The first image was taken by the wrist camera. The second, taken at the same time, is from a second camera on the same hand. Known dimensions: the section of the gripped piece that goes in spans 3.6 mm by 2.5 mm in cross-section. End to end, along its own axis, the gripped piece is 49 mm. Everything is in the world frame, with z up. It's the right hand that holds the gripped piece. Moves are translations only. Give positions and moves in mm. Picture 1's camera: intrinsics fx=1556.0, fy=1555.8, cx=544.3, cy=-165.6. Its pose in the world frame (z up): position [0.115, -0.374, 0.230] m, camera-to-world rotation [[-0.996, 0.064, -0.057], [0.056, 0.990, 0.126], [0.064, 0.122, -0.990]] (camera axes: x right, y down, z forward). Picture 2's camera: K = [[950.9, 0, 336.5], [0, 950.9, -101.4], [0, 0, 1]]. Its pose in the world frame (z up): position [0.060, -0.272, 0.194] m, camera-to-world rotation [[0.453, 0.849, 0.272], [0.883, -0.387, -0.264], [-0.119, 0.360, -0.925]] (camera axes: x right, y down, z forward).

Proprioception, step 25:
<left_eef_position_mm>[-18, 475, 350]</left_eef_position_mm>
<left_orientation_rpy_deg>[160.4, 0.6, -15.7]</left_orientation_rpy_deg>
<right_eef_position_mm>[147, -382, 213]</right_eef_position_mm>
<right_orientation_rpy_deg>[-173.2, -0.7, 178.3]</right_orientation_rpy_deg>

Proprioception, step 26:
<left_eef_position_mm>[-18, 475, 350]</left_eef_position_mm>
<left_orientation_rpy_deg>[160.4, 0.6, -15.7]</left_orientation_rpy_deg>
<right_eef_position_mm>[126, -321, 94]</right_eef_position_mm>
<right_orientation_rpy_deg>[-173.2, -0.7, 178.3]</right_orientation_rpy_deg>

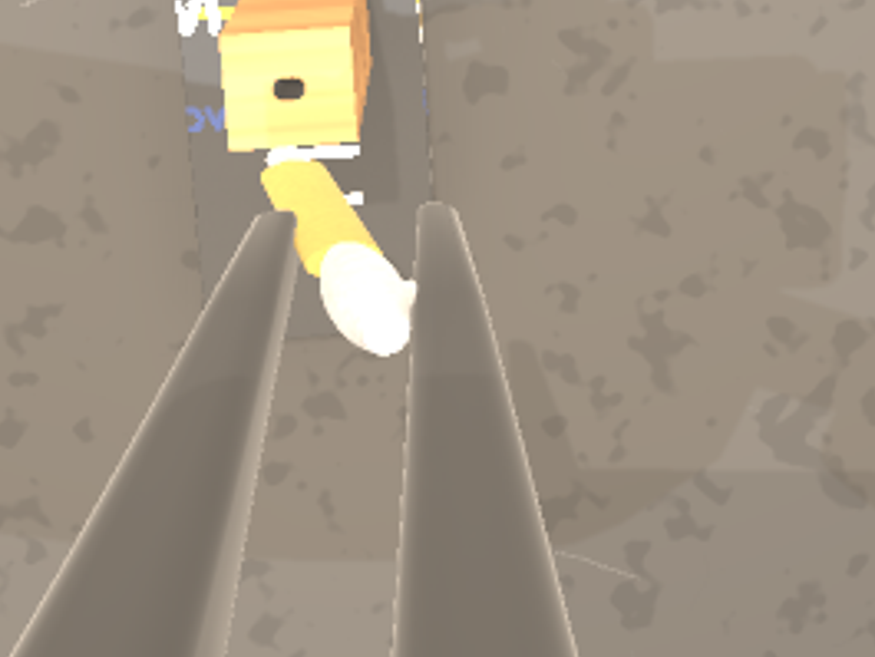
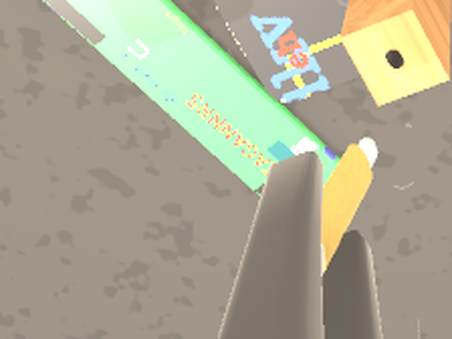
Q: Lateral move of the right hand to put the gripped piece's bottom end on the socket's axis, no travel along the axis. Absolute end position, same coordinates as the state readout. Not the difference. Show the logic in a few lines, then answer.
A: Now at [126, -321, 94]
Move by [2, 1, 0]
x: 126 + 2 = 128
y: -321 + 1 = -320
z: 94 + 0 = 94
Final answer: [128, -320, 94]
